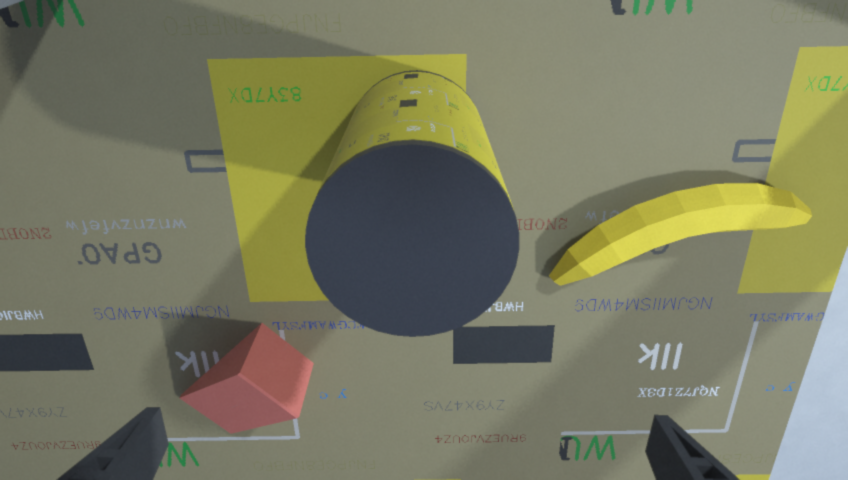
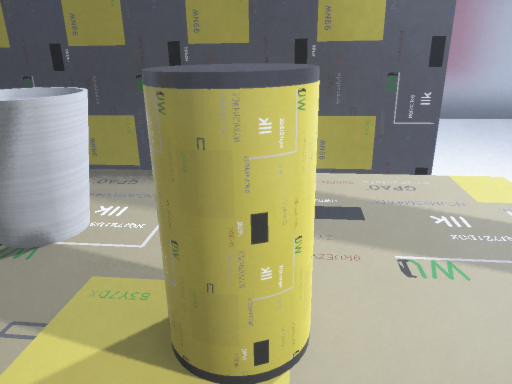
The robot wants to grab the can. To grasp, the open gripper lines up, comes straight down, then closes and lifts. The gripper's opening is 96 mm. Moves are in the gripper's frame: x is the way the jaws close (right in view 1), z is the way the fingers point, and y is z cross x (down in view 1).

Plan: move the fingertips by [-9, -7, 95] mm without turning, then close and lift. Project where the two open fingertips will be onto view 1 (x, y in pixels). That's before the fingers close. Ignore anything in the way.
[245, 207] and [527, 213]

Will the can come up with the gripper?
Yes

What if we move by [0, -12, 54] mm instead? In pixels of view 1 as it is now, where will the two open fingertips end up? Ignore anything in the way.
[236, 249] and [588, 256]

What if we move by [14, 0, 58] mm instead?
[295, 280] and [628, 286]

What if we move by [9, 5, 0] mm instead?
[211, 444] and [686, 451]

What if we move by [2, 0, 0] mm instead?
[174, 426] and [658, 433]

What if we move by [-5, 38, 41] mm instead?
[228, 421] and [557, 426]
